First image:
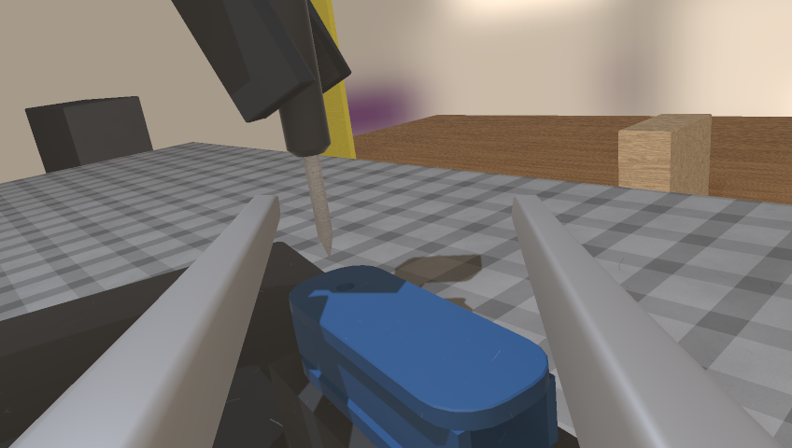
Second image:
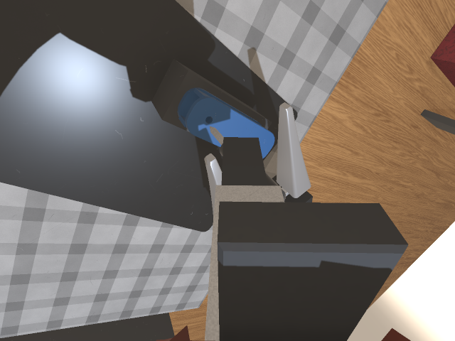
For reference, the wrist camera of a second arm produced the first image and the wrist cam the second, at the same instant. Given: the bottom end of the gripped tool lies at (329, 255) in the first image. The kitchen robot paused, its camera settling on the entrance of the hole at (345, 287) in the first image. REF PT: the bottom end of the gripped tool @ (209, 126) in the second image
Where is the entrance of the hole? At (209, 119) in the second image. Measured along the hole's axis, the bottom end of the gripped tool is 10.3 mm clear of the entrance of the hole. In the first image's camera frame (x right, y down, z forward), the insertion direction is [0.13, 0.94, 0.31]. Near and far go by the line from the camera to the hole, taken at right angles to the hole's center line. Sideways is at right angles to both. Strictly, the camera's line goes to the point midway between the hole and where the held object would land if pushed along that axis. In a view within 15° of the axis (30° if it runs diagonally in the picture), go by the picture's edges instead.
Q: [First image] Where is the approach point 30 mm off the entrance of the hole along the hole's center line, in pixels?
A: (328, 191)
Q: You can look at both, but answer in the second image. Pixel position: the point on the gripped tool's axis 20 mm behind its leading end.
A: (220, 139)
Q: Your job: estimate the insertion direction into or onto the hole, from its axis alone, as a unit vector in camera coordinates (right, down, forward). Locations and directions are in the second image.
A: [-0.41, -0.53, 0.74]
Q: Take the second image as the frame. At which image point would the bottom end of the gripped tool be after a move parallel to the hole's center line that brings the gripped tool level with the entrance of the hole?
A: (205, 121)
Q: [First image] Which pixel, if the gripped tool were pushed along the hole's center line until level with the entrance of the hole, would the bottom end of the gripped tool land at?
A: (335, 287)
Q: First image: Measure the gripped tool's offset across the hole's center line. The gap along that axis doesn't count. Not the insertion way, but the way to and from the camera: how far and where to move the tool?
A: 1.4 mm closer to the camera
